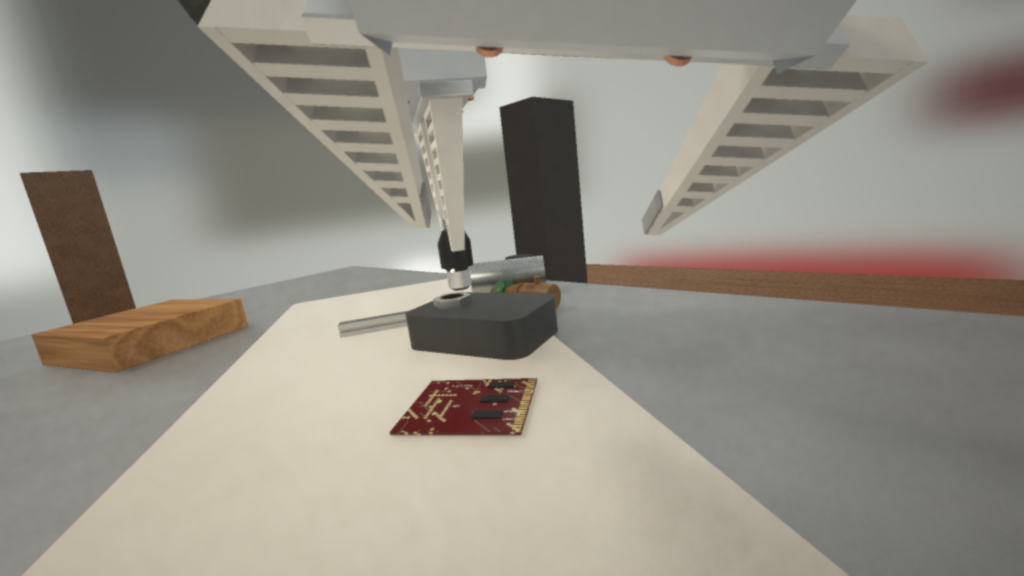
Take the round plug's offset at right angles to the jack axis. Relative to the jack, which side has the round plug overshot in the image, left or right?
Right
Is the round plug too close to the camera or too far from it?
Too close
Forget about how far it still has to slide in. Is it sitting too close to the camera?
Yes
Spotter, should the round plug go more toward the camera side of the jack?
No
